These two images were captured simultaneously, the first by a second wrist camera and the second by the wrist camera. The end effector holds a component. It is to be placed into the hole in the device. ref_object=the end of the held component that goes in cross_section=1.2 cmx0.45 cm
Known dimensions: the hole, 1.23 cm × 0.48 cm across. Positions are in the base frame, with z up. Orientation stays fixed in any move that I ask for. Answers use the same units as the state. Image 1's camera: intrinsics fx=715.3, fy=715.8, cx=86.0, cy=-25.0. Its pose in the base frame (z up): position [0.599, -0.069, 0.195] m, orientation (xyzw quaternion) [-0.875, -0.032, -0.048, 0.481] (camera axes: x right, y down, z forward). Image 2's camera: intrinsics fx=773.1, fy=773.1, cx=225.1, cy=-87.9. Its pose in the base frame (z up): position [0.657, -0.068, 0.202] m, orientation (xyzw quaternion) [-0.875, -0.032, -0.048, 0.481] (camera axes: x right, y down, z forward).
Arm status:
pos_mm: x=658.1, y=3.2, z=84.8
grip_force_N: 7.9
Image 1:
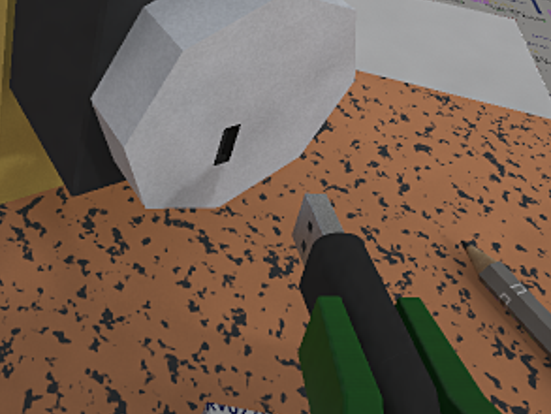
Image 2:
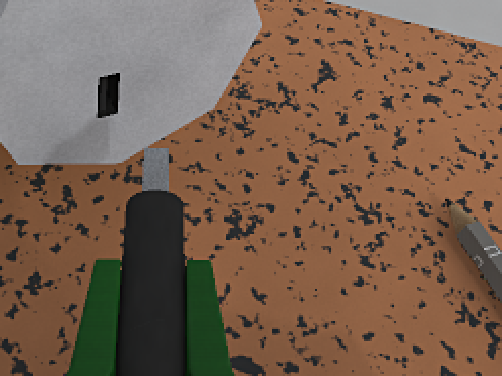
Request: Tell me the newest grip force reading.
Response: 7.9 N

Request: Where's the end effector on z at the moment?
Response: 84.8 mm

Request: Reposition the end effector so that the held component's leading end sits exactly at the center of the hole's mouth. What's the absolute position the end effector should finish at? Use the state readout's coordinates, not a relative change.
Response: x=646.3, y=26.4, z=79.0
